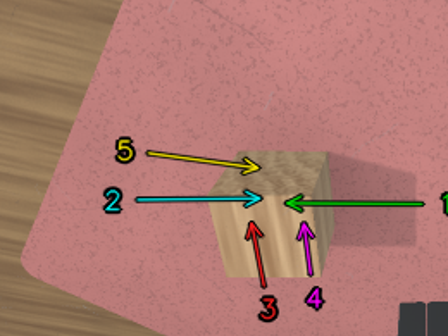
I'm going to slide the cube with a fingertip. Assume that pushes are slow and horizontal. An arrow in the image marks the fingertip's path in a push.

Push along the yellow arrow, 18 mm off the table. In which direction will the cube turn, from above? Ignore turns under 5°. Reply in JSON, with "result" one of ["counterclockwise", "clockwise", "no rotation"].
{"result": "clockwise"}
